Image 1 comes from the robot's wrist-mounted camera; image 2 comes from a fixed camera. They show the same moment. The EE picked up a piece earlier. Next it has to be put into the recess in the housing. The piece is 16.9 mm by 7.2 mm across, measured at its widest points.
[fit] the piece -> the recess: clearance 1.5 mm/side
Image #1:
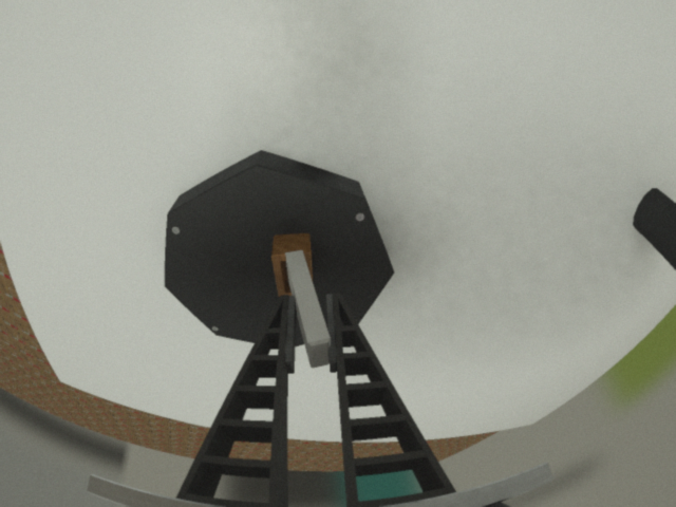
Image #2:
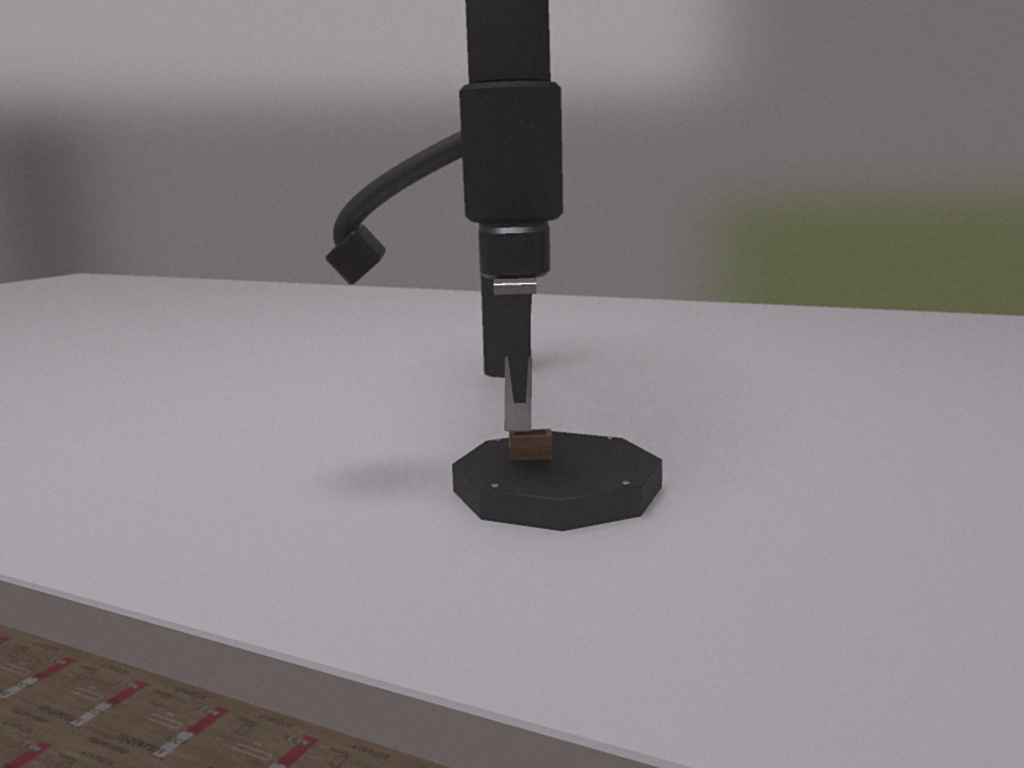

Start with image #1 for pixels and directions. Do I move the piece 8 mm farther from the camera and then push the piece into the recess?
No. Tilt the piece's tail end 10 degrees left, pivoting on its tip. Then make that move, and guide it straight in.
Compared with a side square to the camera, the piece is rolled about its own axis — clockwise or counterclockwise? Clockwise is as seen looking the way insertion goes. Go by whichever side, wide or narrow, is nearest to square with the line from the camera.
clockwise
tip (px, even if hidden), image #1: x=294, y=265
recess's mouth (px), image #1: x=293, y=277
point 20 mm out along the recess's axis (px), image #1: x=293, y=310
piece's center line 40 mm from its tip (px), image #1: x=315, y=340
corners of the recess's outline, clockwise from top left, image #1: x=280, y=261, x=303, y=259, x=306, y=291, x=285, y=293
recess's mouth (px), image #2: x=530, y=432
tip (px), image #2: x=517, y=430
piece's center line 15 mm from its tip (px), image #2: x=518, y=407
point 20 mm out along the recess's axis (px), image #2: x=529, y=401
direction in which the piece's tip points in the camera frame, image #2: [-0.01, 1.00, 0.08]
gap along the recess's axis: 1 mm
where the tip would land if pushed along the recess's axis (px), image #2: x=517, y=432
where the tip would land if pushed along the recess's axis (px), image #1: x=295, y=263
